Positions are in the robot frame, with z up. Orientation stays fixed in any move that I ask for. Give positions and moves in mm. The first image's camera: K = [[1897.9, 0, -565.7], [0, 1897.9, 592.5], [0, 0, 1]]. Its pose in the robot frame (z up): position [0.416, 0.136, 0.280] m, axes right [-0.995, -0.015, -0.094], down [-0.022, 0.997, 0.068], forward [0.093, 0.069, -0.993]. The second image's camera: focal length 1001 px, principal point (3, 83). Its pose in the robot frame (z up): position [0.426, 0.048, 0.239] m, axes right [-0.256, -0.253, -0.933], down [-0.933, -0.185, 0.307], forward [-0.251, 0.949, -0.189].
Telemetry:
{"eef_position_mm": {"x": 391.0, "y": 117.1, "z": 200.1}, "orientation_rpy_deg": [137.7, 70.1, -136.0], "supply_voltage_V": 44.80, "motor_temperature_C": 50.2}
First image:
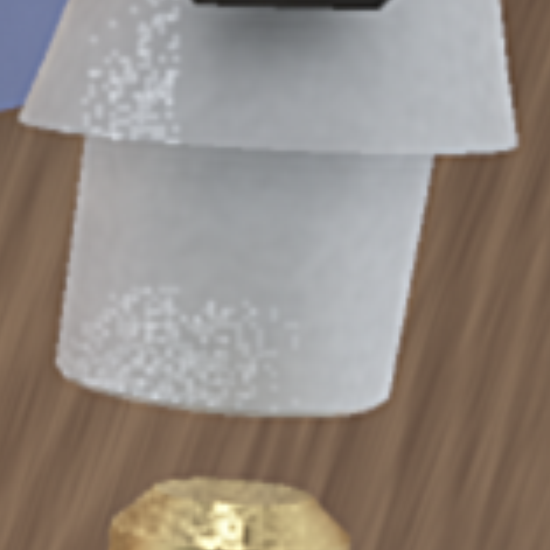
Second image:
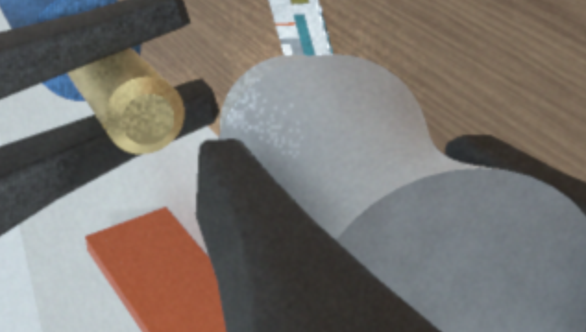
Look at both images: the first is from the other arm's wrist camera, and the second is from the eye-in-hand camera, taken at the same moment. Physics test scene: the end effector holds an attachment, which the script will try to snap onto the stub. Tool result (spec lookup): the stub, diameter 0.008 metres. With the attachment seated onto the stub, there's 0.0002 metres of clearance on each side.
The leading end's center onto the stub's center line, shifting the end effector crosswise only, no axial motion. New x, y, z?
{"x": 394.0, "y": 119.3, "z": 212.7}
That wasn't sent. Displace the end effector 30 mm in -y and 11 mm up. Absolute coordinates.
{"x": 391.0, "y": 87.1, "z": 211.1}
